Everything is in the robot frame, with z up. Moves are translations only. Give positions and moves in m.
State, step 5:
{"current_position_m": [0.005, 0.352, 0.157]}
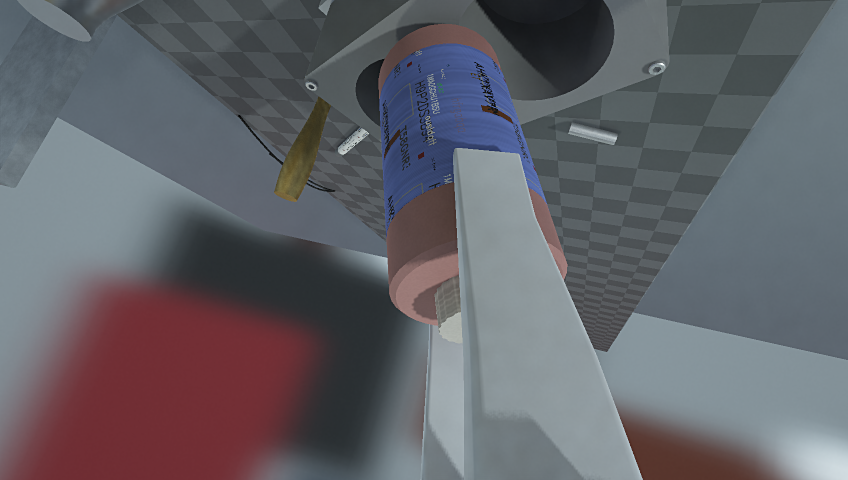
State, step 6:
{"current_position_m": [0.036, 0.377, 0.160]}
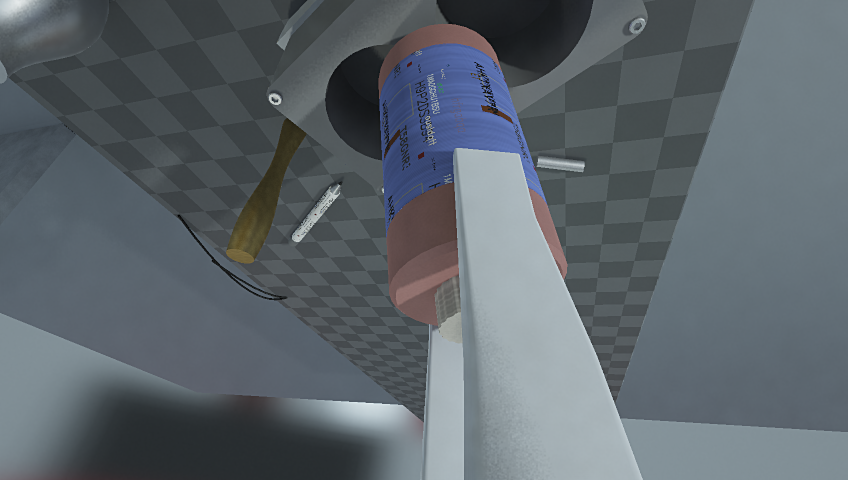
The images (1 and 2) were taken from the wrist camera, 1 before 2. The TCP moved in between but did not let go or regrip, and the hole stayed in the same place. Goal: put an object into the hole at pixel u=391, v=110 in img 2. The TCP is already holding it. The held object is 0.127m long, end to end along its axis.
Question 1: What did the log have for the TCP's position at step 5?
[0.005, 0.352, 0.157]
